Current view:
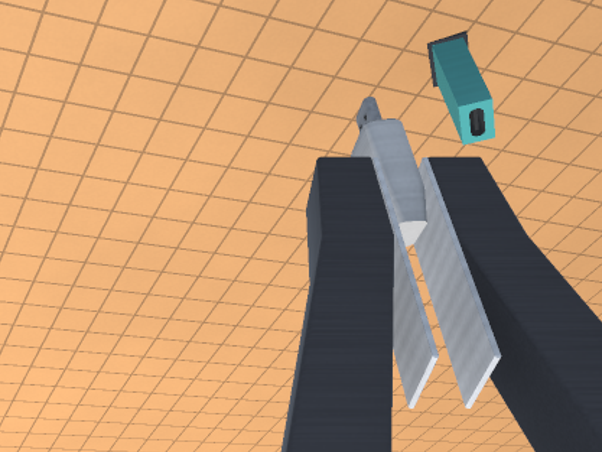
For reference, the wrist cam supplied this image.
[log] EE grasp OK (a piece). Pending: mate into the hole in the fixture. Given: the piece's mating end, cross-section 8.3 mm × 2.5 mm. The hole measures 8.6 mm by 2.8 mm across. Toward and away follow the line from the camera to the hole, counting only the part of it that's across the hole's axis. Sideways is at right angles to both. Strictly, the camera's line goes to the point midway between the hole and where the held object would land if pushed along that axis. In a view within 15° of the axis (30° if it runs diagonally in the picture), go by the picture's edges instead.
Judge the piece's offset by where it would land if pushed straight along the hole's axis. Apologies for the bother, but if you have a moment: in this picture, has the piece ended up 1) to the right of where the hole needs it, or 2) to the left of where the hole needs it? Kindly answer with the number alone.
2
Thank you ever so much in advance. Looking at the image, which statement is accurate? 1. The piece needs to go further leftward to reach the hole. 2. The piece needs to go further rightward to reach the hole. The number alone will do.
2
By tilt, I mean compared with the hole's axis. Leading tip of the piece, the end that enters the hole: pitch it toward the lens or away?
Away
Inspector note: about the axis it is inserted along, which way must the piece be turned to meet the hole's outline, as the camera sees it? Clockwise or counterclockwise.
counterclockwise
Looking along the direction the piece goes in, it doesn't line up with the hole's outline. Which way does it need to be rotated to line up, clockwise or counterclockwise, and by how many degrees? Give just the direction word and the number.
counterclockwise 20
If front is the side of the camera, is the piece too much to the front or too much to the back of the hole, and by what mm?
Too much to the front, 16 mm.
